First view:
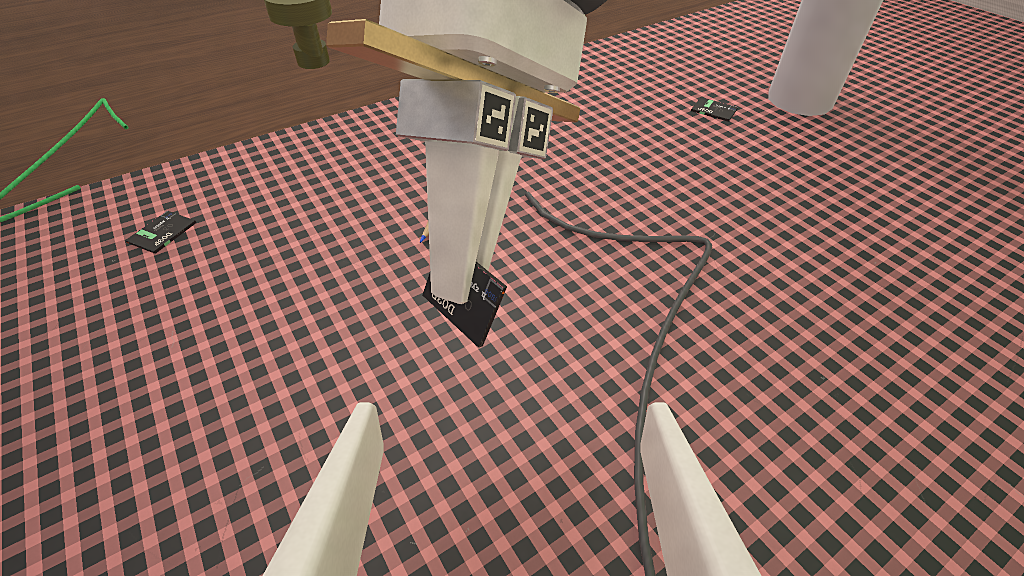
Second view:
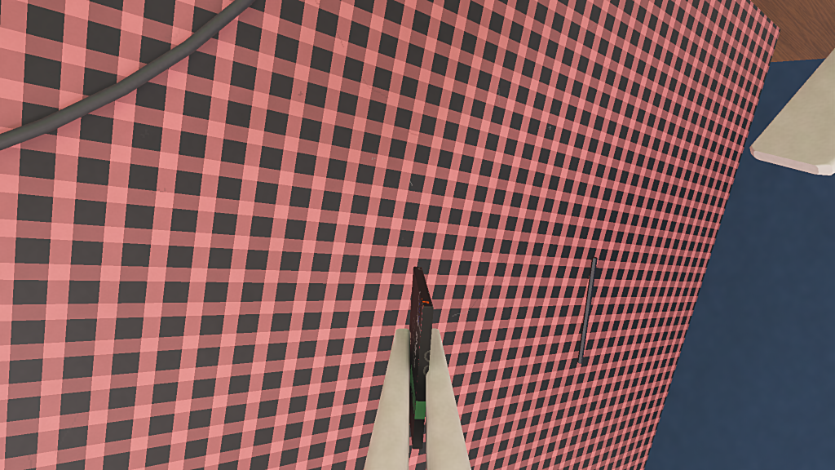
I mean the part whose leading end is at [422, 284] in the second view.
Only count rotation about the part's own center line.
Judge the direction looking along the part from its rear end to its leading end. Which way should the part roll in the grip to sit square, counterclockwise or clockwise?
counterclockwise
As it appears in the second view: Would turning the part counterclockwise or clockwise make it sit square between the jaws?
clockwise
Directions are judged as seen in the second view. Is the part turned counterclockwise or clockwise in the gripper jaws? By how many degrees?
counterclockwise, 5°
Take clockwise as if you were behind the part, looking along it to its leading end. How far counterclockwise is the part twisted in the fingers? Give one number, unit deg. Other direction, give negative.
-5
